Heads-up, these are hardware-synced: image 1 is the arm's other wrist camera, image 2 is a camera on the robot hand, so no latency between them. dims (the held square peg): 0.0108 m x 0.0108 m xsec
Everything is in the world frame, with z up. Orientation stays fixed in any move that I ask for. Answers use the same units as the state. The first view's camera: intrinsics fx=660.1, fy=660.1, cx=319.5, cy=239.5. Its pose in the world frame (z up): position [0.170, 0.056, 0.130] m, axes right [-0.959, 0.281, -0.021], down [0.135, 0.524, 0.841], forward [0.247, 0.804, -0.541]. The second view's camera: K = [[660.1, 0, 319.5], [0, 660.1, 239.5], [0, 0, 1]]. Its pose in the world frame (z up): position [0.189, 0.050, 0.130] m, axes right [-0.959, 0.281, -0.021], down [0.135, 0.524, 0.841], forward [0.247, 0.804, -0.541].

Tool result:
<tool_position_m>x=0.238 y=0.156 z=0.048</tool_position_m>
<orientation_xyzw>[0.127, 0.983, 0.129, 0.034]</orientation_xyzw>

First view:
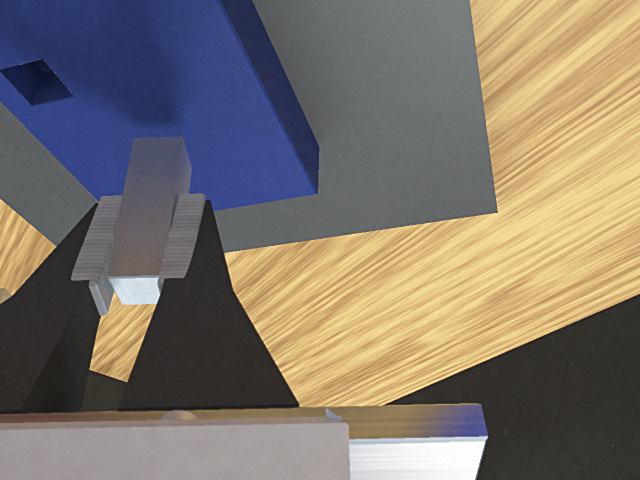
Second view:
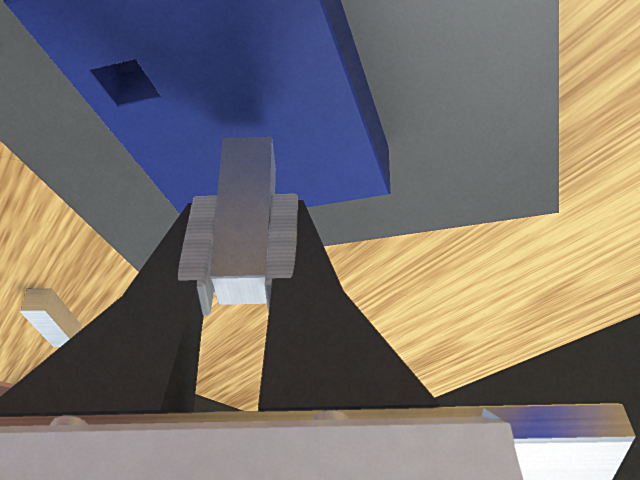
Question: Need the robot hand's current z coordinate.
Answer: 0.048
